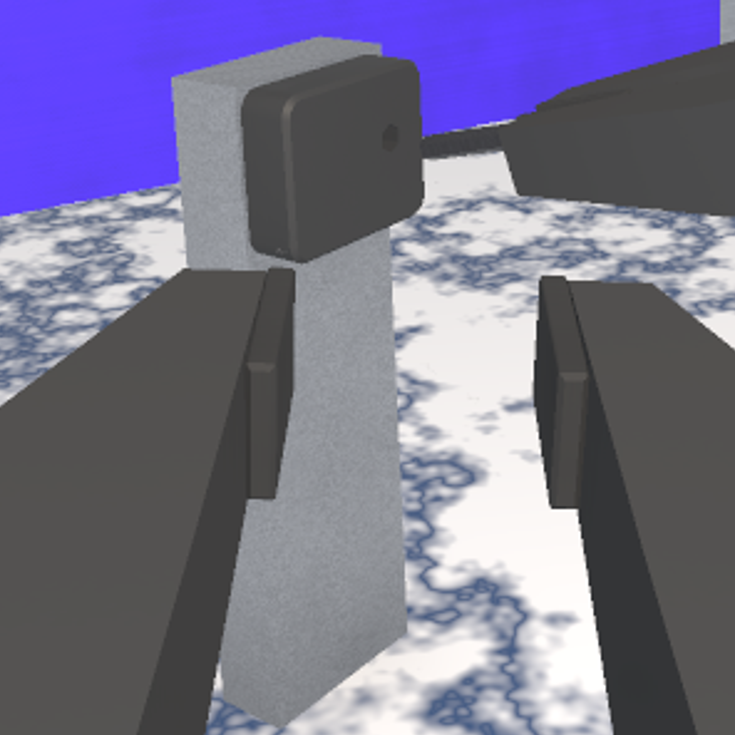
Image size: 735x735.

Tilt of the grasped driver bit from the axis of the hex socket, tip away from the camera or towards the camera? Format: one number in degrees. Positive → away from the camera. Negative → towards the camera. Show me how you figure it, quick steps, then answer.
Tip at (426, 148)
10 mm back along its center line: (466, 142)
If it were straight, that would be at (467, 155)
The difference has a component of 2.2 px towards the camera
At about 2.99 px/mm, that's 2.2 / 2.99 = 0.7 mm
Its back end leans asin(0.7 / 10) = 4° that way, so its tip points away from the camera
So: 4
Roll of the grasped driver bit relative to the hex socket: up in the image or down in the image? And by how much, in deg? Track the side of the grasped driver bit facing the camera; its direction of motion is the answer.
Unclear from this view: probably between 4° up and 33° down. I'd look again from closer, or from another side.
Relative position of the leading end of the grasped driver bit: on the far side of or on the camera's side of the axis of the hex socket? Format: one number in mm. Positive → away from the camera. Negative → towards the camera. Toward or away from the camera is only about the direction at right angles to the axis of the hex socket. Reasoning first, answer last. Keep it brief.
Tip at (426, 148), hex socket at (390, 138)
Gap along the axis ≈ 9.8 mm
Pushed straight in, it lands at (387, 141)
Its miss has a component of 2.7 px towards the camera
Scale that way ≈ 3.07 px/mm
Offset = 2.7 / 3.07 = 0.9 mm
So: -0.9
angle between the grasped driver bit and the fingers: 0°
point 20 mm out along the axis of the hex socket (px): (471, 152)
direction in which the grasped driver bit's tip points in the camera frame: [-0.75, 0.11, 0.65]
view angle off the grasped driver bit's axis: 51°
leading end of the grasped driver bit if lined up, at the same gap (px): (429, 144)
